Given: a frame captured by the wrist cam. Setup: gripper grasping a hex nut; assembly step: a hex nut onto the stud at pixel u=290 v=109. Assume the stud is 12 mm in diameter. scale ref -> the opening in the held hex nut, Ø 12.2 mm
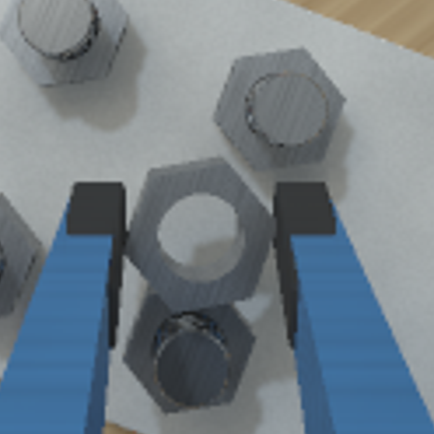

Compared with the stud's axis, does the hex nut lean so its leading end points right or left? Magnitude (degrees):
Left, 2 degrees
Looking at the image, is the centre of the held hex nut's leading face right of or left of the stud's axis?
Left
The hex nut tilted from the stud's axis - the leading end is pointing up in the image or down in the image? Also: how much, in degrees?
Up, 3 degrees
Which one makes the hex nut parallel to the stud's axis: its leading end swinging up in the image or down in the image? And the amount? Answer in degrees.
Down, 3 degrees
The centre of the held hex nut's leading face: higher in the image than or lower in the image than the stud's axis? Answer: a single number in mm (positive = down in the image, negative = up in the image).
17.3
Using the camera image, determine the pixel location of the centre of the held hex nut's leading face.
(196, 225)
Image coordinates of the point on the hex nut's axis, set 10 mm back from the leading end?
(201, 237)
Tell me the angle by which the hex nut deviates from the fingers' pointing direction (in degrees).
24 degrees
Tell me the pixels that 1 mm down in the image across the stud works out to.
6.5
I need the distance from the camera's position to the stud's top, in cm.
14.8 cm
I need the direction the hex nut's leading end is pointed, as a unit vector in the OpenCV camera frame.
[-0.05, 0.02, 1.00]
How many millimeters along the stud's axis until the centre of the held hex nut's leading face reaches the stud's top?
Can't tell exactly when looking along the axis: roughly 0 to 14 mm. A look from the side would settle it.
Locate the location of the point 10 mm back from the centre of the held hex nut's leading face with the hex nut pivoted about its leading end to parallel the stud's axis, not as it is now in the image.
(199, 234)
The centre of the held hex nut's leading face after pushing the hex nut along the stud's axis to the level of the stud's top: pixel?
(195, 223)
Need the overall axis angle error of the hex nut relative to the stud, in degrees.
3 degrees
